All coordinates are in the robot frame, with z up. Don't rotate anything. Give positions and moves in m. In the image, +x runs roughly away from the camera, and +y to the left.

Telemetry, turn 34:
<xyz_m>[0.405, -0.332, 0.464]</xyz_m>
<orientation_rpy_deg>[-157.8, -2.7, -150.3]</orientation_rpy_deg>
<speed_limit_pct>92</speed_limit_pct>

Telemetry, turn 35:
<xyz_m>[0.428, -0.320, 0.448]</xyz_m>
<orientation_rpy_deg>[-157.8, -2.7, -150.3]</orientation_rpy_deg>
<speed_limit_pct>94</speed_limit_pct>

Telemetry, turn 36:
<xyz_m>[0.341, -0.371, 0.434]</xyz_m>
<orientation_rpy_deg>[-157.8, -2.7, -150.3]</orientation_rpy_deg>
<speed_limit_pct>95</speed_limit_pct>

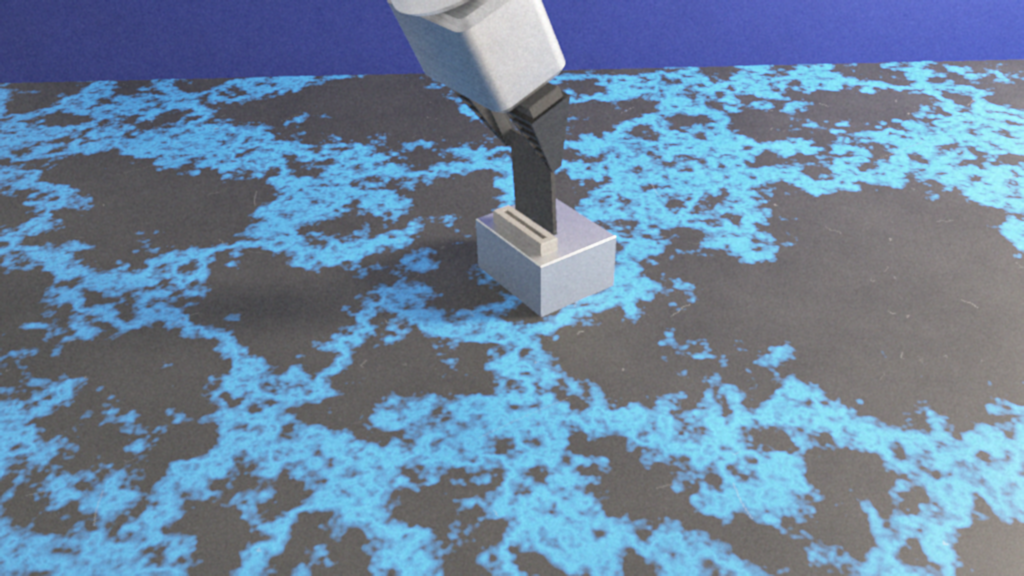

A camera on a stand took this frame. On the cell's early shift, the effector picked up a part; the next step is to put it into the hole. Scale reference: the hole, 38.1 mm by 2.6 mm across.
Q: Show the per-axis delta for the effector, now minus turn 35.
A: [-0.087, -0.051, -0.014]
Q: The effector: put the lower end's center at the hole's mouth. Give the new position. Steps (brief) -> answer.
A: Now at [0.341, -0.371, 0.434]
Move by [0.011, 0.006, -0.008]
x: 0.341 + 0.011 = 0.352
y: -0.371 + 0.006 = -0.365
z: 0.434 - 0.008 = 0.426
Answer: [0.352, -0.365, 0.426]
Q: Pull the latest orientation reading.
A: [-157.8, -2.7, -150.3]
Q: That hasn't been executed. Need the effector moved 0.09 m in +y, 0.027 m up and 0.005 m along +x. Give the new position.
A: [0.346, -0.281, 0.461]
